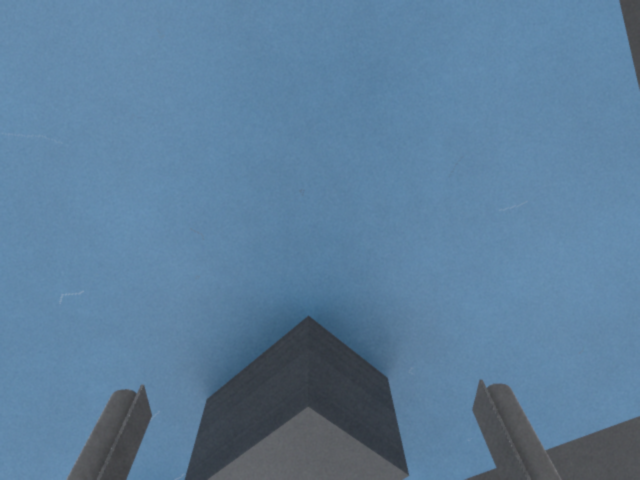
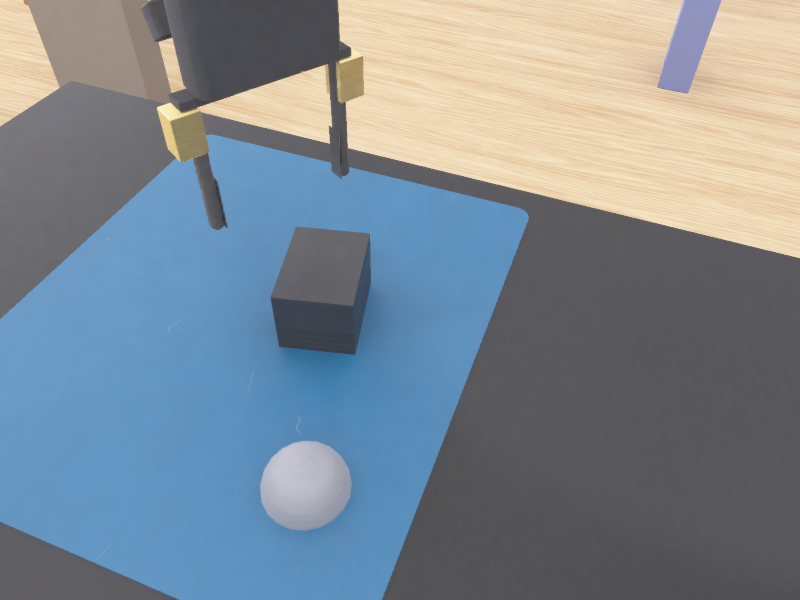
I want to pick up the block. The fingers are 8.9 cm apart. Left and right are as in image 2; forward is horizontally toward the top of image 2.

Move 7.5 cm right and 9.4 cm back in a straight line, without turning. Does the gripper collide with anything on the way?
No
